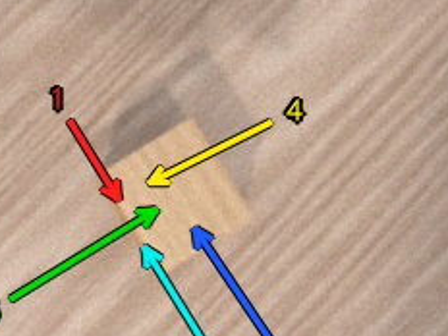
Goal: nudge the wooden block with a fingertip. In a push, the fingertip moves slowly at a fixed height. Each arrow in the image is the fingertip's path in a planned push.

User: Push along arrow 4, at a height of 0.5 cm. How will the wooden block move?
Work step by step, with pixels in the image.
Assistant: The push goes from (269, 123) to (150, 182).
In the image, it goes mostly left.
The center of mass is at (172, 200).
The push's line passes above the center of mass.
Pushing left, above the center of mass, turns it counterclockwise.
Answer: It slides, and turns counterclockwise by about 35° (seen from above).
